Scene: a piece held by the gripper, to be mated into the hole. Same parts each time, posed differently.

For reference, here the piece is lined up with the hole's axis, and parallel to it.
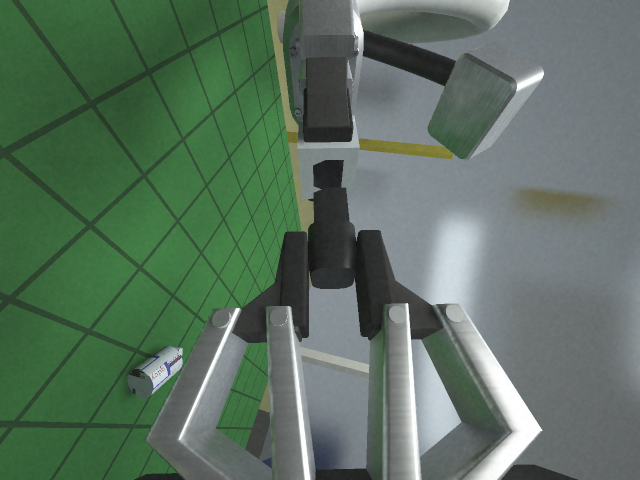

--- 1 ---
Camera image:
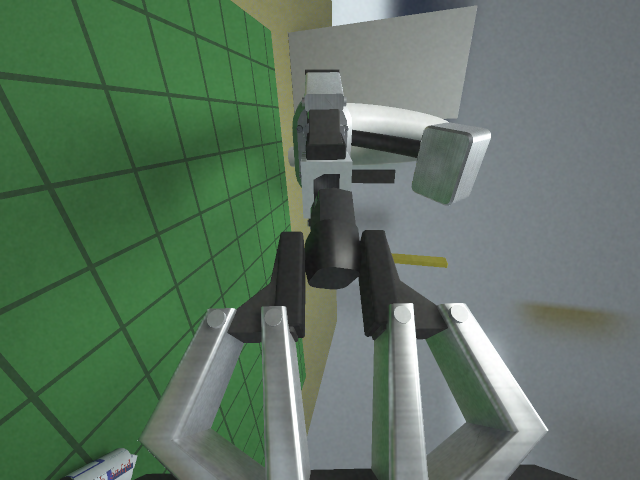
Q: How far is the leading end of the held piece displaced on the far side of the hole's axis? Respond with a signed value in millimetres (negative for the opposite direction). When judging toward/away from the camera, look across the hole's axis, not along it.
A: -4
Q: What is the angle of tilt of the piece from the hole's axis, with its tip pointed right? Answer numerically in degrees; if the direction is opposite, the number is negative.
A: 3
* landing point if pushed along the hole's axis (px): (326, 183)

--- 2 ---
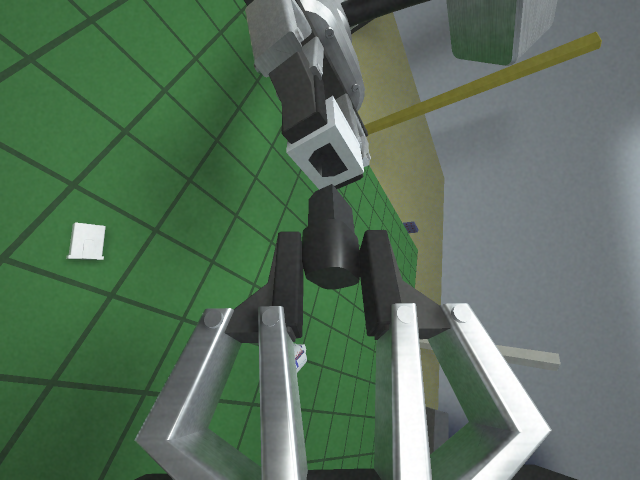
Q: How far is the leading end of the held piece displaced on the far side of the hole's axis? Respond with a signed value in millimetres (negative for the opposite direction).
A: 0
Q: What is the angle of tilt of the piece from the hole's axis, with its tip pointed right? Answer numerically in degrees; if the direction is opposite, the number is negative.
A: 0
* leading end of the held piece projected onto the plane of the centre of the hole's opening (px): (327, 163)

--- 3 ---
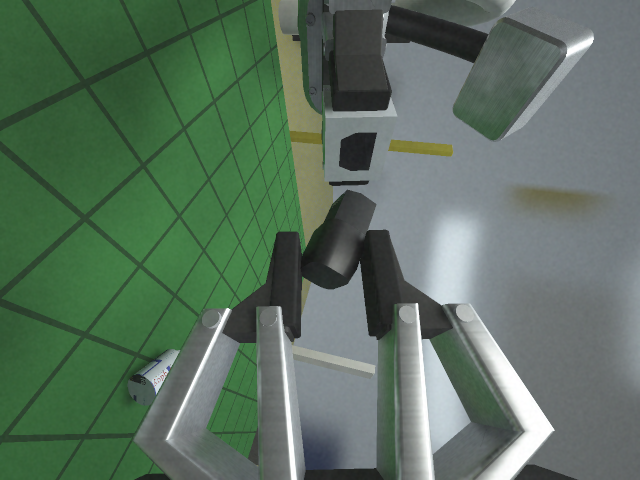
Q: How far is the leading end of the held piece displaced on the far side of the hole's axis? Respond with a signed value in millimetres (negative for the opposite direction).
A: 14
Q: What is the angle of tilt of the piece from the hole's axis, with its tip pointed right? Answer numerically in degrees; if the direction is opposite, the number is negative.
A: 22
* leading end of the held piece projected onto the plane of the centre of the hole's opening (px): (348, 180)

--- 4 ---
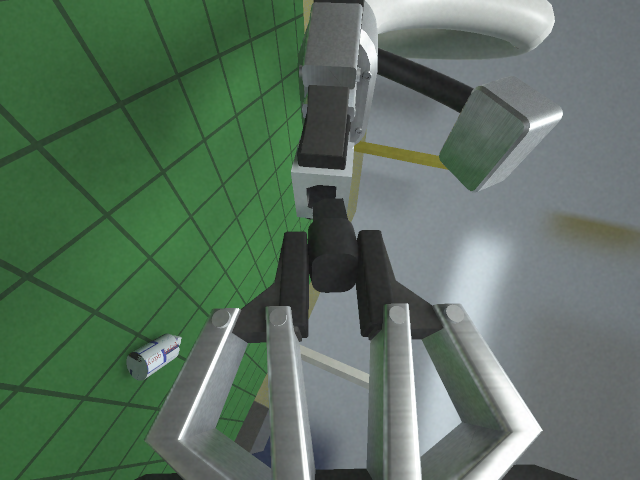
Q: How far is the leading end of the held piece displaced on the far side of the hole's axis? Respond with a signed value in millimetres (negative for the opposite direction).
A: 0
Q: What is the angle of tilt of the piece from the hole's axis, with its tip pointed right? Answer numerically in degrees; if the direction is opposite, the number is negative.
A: -8
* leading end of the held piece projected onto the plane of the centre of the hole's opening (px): (329, 201)

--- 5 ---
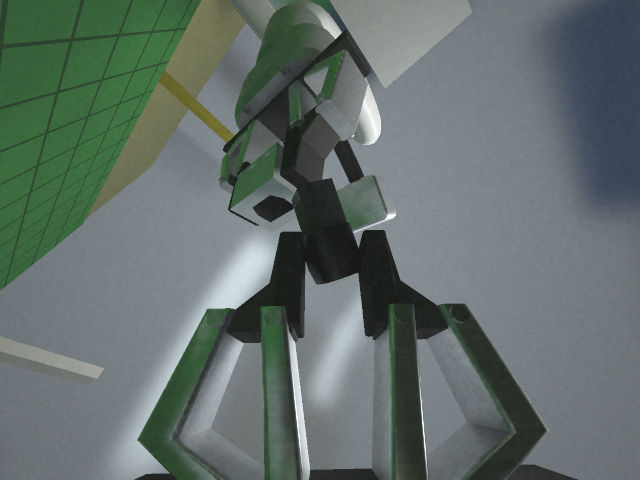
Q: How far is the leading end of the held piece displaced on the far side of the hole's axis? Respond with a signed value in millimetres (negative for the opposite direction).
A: -21
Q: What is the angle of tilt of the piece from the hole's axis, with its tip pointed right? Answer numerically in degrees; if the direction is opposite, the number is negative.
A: -20
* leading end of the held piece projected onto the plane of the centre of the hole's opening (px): (309, 178)

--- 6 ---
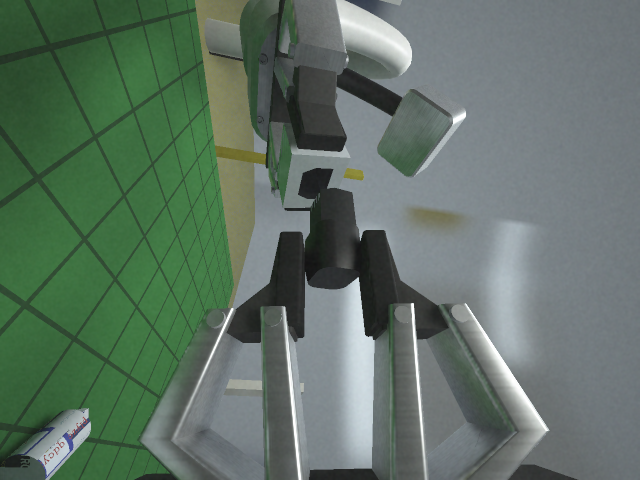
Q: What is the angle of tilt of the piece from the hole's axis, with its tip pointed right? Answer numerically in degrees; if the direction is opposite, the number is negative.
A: 12
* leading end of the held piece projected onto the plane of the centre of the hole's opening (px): (322, 182)

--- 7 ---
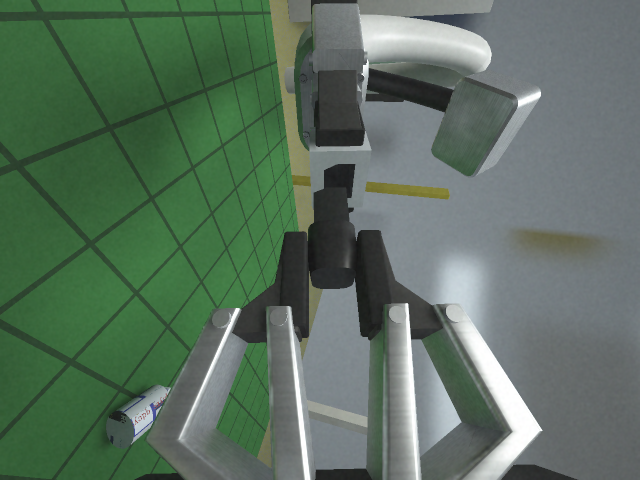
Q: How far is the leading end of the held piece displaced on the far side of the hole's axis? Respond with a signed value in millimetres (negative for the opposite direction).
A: 1
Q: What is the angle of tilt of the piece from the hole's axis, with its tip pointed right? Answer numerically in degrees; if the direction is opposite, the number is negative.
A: 1
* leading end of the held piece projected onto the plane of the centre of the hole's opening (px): (328, 185)
